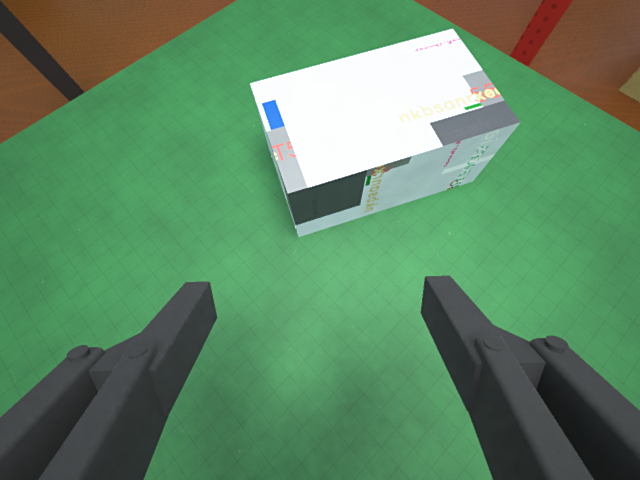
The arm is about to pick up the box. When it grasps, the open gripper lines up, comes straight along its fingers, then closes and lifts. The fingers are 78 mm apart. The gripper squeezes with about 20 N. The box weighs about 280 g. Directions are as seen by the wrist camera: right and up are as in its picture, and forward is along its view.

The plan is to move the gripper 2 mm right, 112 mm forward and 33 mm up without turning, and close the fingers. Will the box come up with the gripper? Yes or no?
No

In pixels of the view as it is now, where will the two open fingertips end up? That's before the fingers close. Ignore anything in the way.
(267, 225) and (374, 222)
